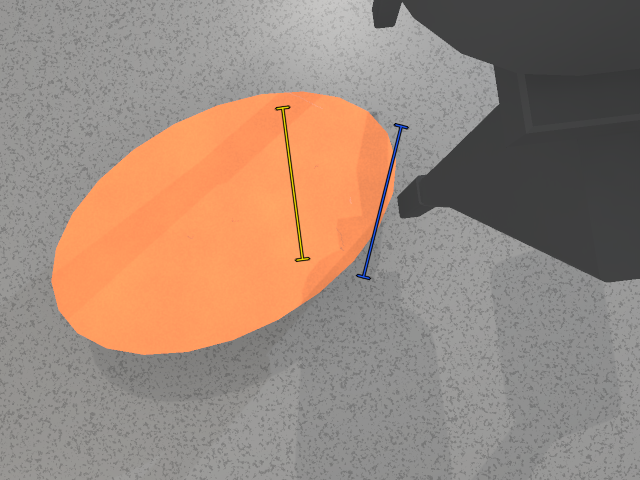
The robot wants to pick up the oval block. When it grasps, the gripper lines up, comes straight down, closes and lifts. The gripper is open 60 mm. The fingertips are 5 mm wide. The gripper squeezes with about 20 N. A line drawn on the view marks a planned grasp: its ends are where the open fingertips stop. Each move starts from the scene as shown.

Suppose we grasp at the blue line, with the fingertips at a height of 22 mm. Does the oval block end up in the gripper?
No

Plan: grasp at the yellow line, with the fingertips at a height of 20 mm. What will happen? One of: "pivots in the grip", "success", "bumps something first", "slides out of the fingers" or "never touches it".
bumps something first
